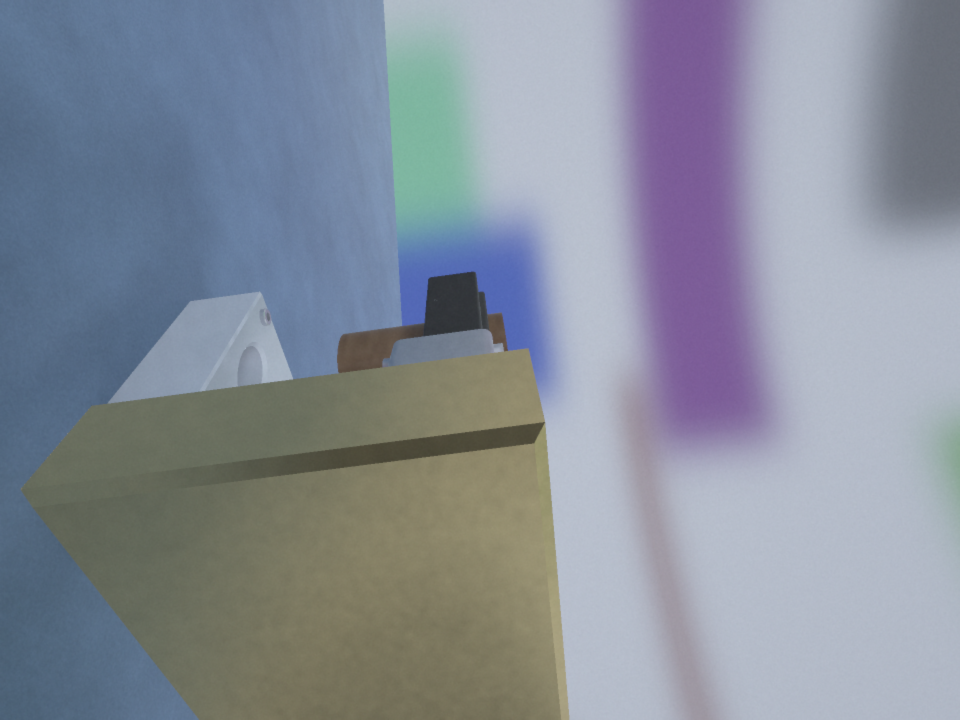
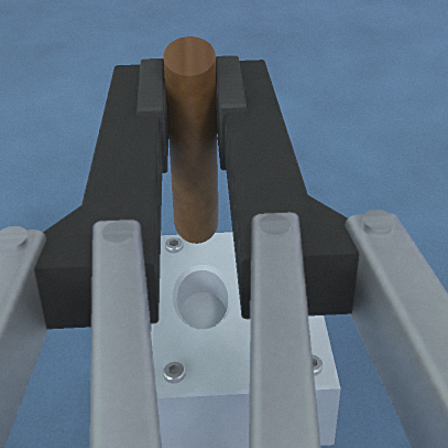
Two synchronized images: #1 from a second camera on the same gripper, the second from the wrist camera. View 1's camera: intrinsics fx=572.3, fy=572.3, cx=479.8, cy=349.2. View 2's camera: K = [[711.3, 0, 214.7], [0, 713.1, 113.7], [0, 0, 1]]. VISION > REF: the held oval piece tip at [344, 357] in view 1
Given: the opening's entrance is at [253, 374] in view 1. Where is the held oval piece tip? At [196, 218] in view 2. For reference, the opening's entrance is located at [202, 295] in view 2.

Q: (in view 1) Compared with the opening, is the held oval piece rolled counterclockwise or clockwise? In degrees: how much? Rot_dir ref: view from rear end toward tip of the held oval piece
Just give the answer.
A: 0°
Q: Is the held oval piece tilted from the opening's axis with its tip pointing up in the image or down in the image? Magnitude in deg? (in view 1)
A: 0°
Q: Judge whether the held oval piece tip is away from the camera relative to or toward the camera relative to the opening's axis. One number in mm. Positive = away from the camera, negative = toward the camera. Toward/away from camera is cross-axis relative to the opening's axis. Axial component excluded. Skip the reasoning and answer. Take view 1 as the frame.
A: 0.3
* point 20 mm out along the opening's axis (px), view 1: [329, 363]
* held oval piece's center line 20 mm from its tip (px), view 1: [420, 347]
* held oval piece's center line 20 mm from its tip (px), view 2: [193, 146]
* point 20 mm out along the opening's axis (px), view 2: [200, 233]
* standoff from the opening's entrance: 24.1 mm
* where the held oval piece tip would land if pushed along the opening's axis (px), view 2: [199, 293]
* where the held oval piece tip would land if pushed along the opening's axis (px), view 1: [253, 370]
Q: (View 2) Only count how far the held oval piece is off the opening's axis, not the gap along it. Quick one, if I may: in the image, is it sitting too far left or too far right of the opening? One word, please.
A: left
